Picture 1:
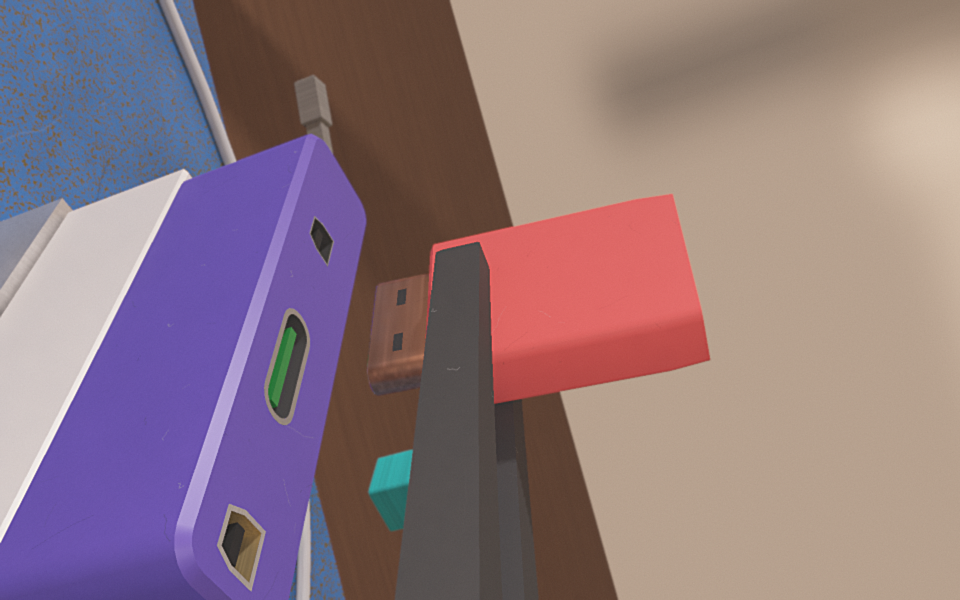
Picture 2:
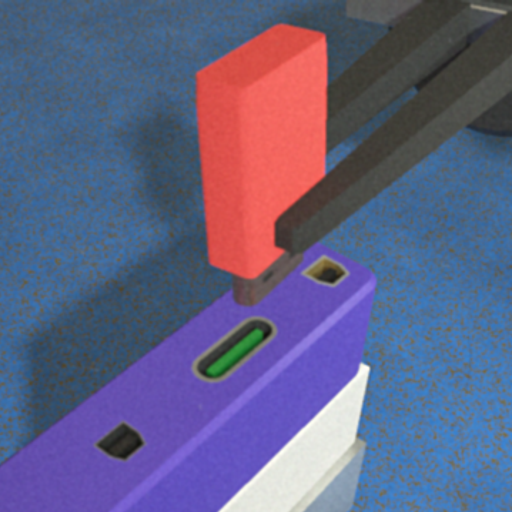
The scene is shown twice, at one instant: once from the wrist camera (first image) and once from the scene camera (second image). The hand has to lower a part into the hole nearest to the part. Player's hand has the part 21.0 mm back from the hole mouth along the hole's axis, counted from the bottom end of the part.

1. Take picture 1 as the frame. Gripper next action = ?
Tilt the part's back end 5 deg toward the top of the picture and 4 deg nearer to the camera, pivoting on its tip. Roll it 4 deg clockwise, as seen from its back end. Move the part 7.0 mm further from the camera. Then slide it straight in.
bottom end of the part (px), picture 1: [378, 337]
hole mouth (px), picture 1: [288, 364]
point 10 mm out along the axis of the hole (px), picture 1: [336, 349]
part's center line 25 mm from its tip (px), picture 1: [521, 308]
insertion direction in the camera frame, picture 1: [-0.92, 0.28, 0.26]
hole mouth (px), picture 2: [235, 348]
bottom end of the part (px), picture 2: [269, 278]
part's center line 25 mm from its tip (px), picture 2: [266, 181]
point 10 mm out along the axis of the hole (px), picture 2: [237, 317]
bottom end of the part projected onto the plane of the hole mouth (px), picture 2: [263, 344]
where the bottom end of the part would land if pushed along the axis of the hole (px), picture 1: [270, 370]

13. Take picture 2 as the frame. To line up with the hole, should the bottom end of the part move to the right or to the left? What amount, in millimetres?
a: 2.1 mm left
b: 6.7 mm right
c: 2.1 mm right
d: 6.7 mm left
d

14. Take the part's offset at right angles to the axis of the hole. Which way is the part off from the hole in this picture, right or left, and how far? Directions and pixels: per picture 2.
Right, 6.7 mm
